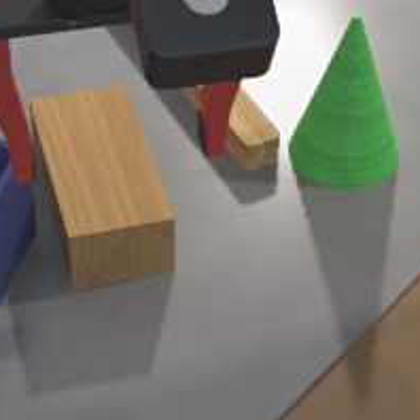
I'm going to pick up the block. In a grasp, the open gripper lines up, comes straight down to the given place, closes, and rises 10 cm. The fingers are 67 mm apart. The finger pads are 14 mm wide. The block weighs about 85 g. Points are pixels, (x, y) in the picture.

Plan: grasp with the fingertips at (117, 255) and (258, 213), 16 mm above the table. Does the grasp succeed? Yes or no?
No
